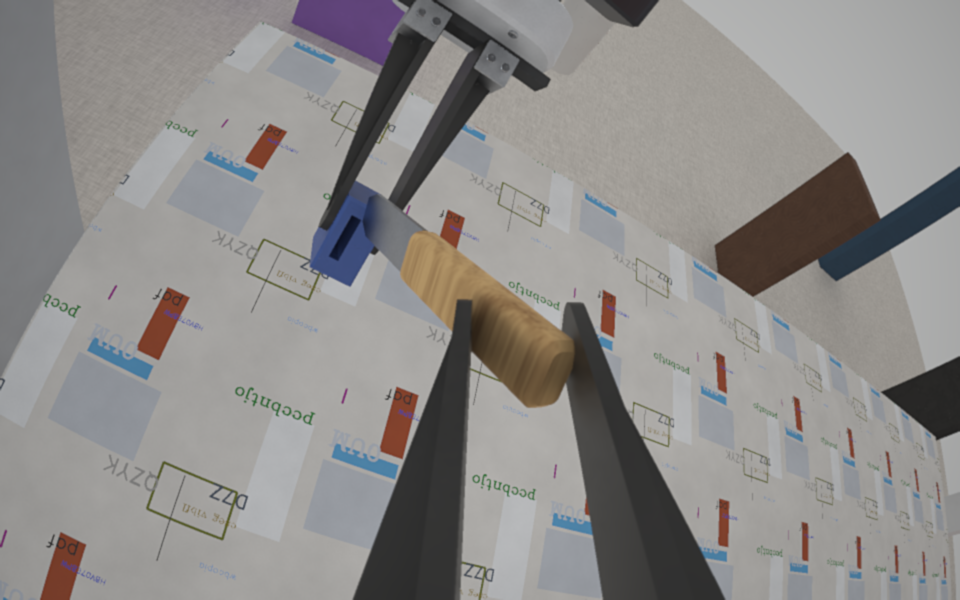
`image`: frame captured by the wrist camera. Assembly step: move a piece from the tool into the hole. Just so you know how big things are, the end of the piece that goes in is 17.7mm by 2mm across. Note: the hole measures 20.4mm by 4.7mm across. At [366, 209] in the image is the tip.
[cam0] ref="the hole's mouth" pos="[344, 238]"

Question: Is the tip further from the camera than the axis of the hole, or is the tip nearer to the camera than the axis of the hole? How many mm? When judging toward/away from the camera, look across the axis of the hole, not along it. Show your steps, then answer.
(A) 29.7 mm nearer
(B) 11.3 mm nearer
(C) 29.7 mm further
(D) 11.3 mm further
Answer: Tip at [366, 209], hole at [344, 238]
Gap along the axis ≈ 1.7 mm
Pushed straight in, it lands at [366, 208]
Its miss has a component of 26.4 px nearer to the camera
Scale that way ≈ 2.33 px/mm
Offset = 26.4 / 2.33 = 11.3 mm
Answer: B
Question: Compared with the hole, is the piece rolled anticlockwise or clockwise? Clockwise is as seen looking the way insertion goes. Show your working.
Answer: Across its tip, its midline runs from [363, 221] to [370, 197]
Matched to the hole, that would run from [360, 220] to [372, 198]
So it's rolled about 15° anticlockwise
Answer: Anticlockwise
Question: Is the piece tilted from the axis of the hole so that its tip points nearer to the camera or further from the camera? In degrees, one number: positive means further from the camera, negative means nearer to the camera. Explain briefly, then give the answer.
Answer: Tip at [366, 209]
50 mm back along its center line: [417, 254]
If it were straight, that would be at [375, 247]
The difference has a component of 15.8 px further from the camera
At about 2.91 px/mm, that's 15.8 / 2.91 = 5.4 mm
Its tail end leans asin(5.4 / 50) = 6° that way, so its tip points nearer to the camera
Answer: -6
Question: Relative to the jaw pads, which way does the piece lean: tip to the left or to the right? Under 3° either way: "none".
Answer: Left
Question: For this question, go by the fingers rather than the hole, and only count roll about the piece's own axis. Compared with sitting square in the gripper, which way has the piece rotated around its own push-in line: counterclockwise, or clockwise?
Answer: It has rotated clockwise, by 20 degrees.
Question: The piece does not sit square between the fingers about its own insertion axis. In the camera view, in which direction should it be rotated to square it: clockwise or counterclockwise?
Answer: Counterclockwise
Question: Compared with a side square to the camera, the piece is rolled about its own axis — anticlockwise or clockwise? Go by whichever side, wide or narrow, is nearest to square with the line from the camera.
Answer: Anticlockwise
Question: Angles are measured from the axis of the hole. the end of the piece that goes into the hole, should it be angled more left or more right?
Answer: right
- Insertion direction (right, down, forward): [-0.25, -0.40, 0.88]
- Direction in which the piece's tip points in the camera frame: [-0.51, -0.44, 0.74]
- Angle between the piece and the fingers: 31°
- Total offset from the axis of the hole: 15.5 mm
